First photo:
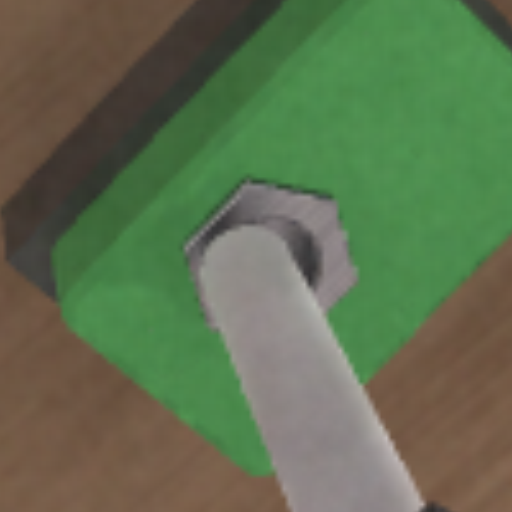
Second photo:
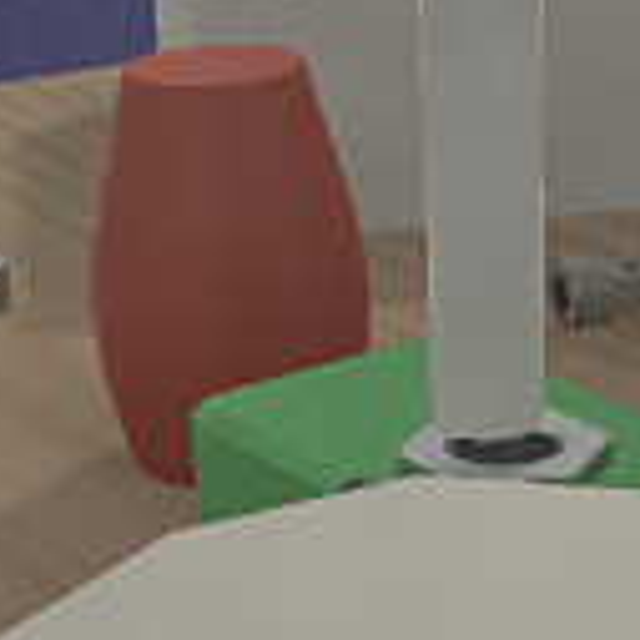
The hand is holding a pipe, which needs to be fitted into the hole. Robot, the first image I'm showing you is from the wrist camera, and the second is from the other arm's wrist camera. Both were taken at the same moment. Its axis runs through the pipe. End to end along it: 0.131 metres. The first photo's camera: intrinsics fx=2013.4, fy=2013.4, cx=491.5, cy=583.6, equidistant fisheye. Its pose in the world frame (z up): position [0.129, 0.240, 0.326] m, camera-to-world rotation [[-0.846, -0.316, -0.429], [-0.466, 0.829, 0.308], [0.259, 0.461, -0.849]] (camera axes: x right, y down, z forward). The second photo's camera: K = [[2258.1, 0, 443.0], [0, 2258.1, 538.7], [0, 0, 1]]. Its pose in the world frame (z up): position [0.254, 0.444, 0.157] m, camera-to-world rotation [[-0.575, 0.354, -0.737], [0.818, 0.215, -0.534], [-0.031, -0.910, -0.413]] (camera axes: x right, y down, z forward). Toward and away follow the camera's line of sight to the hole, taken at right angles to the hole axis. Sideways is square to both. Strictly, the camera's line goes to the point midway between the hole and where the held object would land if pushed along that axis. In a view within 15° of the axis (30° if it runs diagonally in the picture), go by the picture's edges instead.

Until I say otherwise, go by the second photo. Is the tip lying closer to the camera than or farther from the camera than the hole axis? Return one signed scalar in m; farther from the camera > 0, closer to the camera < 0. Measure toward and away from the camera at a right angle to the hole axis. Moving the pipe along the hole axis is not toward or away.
-0.0042
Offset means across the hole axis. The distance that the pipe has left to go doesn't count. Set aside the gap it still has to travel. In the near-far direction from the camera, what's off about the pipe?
It's too near the camera.
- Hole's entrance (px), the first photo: (272, 266)
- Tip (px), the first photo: (246, 270)
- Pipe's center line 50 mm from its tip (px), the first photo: (309, 407)
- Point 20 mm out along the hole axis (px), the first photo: (296, 314)
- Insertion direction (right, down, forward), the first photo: [-0.26, -0.46, 0.85]
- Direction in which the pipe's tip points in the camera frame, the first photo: [-0.26, -0.46, 0.85]
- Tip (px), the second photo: (489, 418)
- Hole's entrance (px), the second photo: (505, 441)
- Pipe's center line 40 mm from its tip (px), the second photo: (481, 76)
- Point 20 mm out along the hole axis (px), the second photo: (502, 280)
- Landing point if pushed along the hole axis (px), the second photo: (490, 455)
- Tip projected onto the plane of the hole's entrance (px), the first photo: (241, 259)
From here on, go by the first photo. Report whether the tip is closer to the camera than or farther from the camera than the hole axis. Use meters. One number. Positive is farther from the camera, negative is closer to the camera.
-0.0029
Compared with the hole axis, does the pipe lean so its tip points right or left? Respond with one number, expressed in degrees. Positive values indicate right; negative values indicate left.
0
